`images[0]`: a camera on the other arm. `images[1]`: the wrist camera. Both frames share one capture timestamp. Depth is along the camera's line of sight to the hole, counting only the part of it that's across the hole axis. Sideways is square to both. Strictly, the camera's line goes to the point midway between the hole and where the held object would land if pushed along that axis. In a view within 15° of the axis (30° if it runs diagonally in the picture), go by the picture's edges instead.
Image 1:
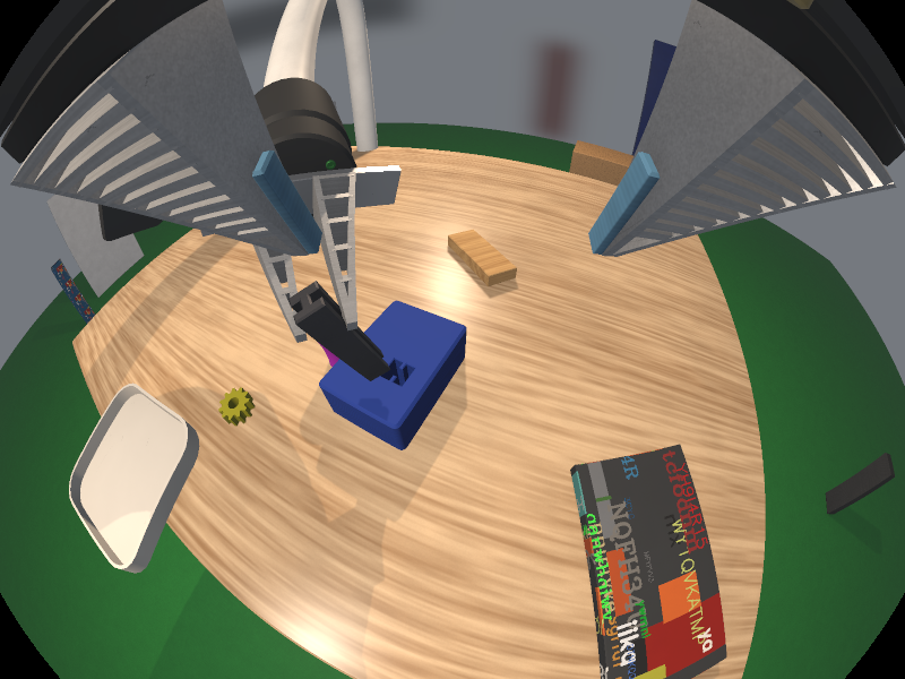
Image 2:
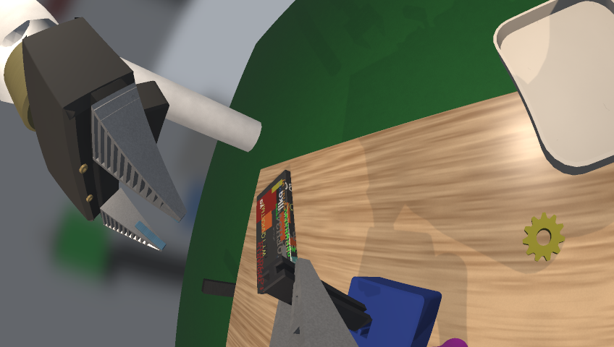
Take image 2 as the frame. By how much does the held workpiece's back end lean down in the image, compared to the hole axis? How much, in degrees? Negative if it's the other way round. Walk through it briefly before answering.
Tip at (360, 318)
50 mm back along its center line: (300, 288)
If it were straight, that would be at (285, 325)
The difference has a component of 34.9 px up in the image
At about 2.23 px/mm, that's 34.9 / 2.23 = 15.7 mm
Its back end leans asin(15.7 / 50) = 18° that way, so its tip points down in the image
Answer: -18
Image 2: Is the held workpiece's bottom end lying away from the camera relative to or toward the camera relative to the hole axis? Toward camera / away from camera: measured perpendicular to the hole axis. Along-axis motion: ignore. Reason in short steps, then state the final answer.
Image 2: tip at (360, 318), hole at (360, 325)
Image 1: tip at (376, 366), hole at (398, 371)
Let g be the gap along the axis, d the offset away from image 2's camera, and s the offset downward in image 2
s ≈ -4.4 mm
In image 2 it looks -0.6 mm out along the axis: 0.64 g + 0.77 d + 0.02 s = -0.6
In image 1 it looks -10.2 mm across the axis (right is positive): 0.97 d + 0.23 s = -10.2
Solving: g = 10.6 mm, d = -9.5 mm
Answer: toward
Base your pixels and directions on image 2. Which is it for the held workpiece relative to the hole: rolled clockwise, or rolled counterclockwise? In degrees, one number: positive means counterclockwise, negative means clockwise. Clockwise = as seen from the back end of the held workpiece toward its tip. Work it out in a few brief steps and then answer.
Across its tip, its midline runs from (353, 323) to (368, 313)
Matched to the hole, that would run from (356, 326) to (364, 310)
So it's rolled about 34° clockwise
Answer: -34
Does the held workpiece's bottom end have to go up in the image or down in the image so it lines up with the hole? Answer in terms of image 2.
down
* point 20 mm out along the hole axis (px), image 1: (393, 347)
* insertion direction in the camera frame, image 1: [-0.01, 0.67, 0.74]
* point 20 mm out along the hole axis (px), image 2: (337, 329)
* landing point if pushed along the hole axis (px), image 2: (371, 316)
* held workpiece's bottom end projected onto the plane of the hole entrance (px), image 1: (379, 378)
